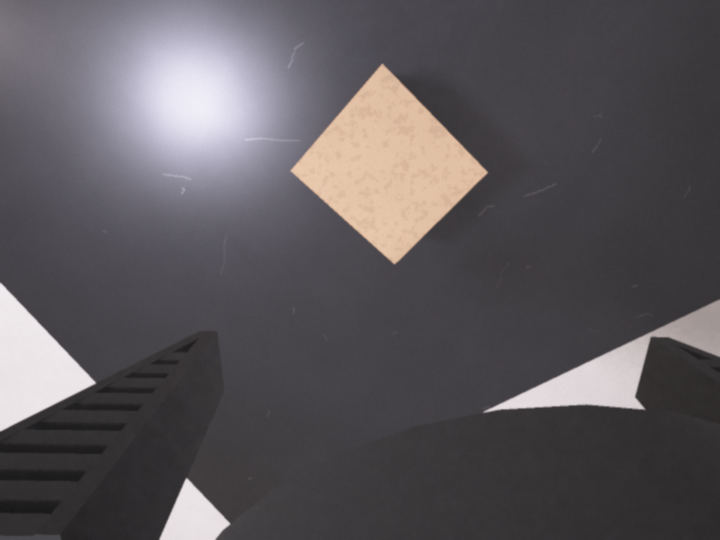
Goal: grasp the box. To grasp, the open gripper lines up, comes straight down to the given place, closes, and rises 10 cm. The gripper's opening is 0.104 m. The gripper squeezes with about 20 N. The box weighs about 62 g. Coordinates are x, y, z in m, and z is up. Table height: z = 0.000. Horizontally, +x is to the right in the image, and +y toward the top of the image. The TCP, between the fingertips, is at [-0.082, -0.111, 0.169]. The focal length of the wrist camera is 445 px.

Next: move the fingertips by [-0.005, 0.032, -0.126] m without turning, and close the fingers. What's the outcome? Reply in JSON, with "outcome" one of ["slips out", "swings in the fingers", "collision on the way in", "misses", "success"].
{"outcome": "success"}

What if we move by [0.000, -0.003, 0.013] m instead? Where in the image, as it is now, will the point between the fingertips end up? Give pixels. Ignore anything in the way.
[437, 409]

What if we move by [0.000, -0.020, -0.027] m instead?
[415, 373]
